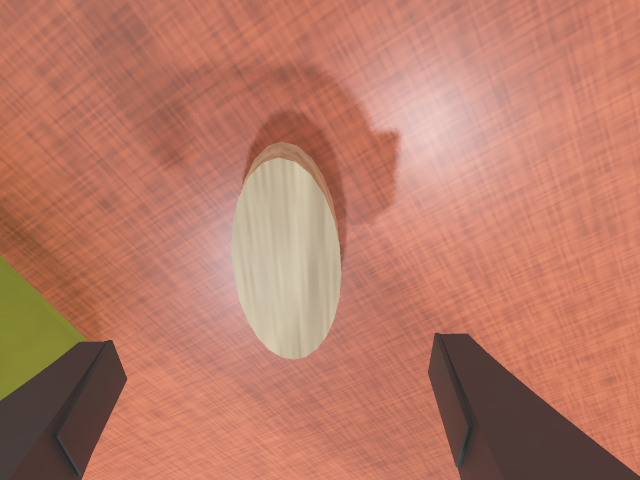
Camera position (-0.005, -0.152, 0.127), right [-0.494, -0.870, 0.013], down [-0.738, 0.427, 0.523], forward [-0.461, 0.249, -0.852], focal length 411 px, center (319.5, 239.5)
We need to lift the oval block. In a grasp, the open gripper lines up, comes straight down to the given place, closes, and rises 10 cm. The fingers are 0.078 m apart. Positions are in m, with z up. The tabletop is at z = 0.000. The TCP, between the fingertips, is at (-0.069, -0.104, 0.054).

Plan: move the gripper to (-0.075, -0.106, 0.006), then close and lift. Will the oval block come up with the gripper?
Yes.

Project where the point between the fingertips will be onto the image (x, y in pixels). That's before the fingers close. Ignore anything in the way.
(301, 260)

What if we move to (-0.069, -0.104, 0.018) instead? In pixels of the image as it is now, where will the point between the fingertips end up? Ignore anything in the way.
(284, 272)

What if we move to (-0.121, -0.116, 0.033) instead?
(390, 388)

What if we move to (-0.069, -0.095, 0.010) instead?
(263, 270)
